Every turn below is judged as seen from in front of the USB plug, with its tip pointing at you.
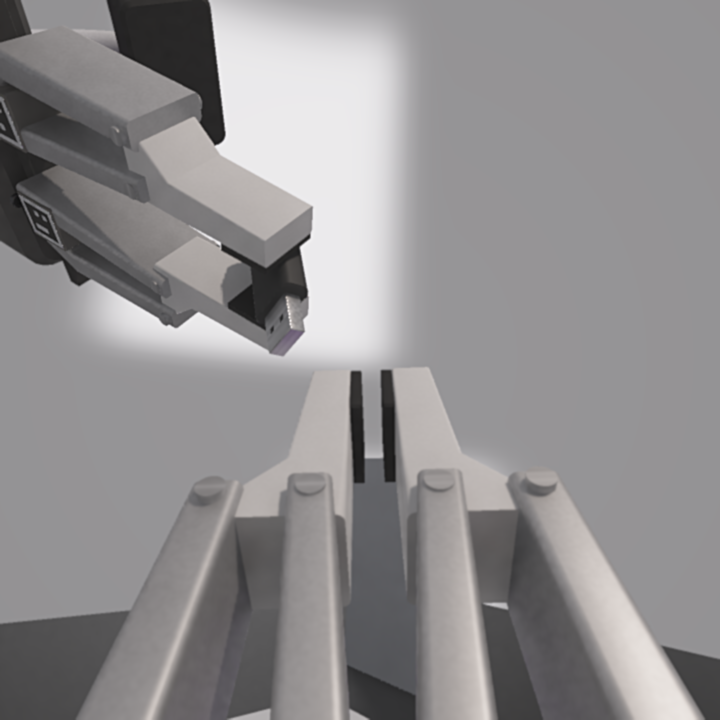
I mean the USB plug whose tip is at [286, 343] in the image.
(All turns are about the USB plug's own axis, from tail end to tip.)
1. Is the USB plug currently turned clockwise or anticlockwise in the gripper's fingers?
Clockwise
